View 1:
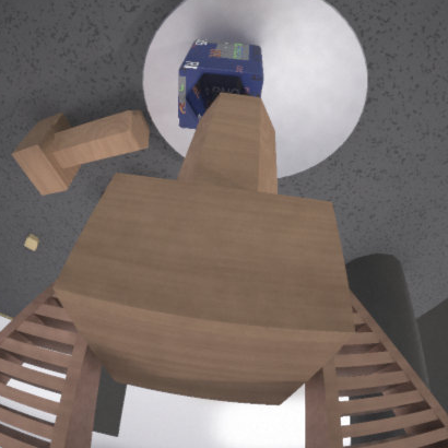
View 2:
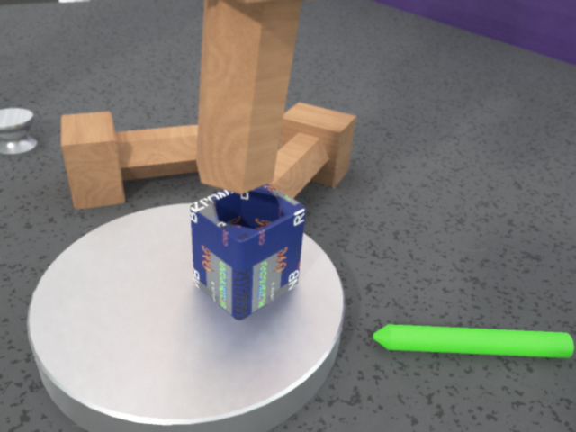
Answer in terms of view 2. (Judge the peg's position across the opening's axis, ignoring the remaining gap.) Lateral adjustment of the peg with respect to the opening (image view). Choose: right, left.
Right

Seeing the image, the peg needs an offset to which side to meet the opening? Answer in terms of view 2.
The right

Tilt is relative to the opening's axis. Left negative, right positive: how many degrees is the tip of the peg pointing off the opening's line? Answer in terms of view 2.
-5°

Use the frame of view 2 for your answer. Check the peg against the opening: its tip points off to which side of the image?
Left

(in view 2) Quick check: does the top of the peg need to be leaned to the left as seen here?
Yes.

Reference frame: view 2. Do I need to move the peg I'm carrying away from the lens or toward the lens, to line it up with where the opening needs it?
I need to move it away from the lens.

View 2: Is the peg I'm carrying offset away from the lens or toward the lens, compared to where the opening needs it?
It's offset toward the lens.

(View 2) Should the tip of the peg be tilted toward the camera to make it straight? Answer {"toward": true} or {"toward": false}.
{"toward": true}
